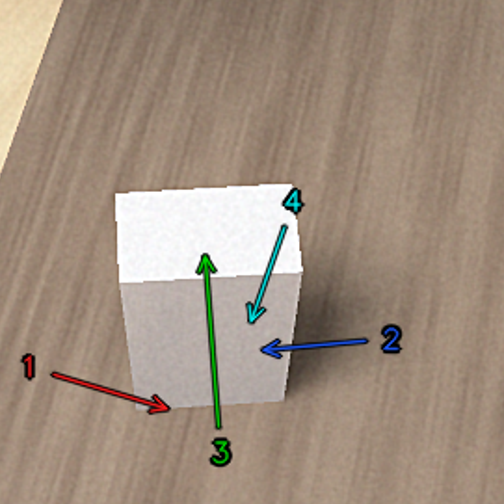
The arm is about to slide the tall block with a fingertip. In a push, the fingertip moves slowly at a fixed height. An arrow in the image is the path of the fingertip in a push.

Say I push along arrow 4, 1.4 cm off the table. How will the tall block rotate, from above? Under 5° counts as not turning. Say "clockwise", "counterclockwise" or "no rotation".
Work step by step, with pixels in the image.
The push goes from [284, 226] to [251, 321].
In the image, it goes mostly down.
The center of mass is at [207, 307]. Projected to the push's height, it's at [207, 343].
The push's line passes right of the center of mass.
Pushing down, right of the center of mass, turns it clockwise.
Answer: clockwise
